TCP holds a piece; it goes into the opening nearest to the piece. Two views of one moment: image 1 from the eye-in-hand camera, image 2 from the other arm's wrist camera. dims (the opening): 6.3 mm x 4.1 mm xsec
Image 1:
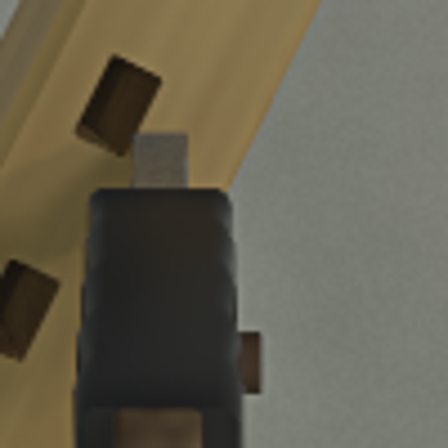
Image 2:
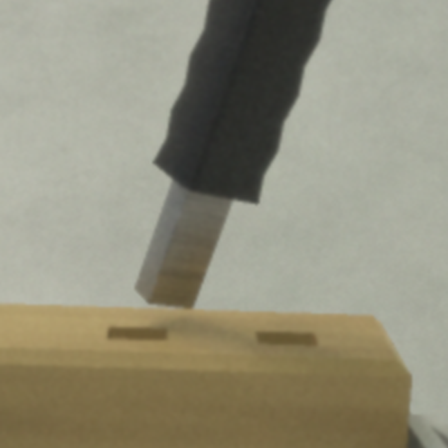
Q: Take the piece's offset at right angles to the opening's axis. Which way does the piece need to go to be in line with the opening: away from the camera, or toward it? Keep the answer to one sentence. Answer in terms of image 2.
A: It needs to go toward the camera.
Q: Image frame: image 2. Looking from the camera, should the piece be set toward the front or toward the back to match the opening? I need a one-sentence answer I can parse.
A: It should be set toward the front.
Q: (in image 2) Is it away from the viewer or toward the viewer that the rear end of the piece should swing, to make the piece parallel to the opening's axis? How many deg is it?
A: away, 3 degrees
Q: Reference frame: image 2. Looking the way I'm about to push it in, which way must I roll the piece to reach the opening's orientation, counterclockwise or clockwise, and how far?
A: Clockwise, 28°.
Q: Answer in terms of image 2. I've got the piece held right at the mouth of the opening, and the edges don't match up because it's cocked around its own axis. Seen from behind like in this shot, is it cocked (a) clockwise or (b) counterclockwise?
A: b
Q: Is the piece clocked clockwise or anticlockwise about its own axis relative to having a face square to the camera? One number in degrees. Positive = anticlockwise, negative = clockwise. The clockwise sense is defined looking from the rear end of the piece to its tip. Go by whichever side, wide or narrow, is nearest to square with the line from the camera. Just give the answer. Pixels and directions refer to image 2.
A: 34
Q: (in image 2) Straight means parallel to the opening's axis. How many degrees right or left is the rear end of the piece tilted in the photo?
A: 17° right.
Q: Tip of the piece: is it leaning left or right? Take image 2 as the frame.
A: Left.
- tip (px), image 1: [159, 171]
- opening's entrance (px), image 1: [118, 106]
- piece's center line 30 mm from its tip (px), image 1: [158, 384]
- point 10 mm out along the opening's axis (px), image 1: [143, 126]
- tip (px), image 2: [163, 299]
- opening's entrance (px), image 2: [137, 333]
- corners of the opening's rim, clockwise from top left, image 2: [108, 326], [167, 328], [167, 341], [106, 339]
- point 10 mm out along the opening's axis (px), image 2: [139, 241]
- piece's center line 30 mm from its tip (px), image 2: [258, 35]
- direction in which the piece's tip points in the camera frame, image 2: [-0.32, 0.91, 0.25]
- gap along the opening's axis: 2.5 mm
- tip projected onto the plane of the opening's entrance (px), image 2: [162, 321]
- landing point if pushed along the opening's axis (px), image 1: [153, 165]
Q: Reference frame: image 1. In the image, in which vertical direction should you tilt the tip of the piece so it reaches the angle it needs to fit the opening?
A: Down
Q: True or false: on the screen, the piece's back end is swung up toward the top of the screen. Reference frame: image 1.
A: False
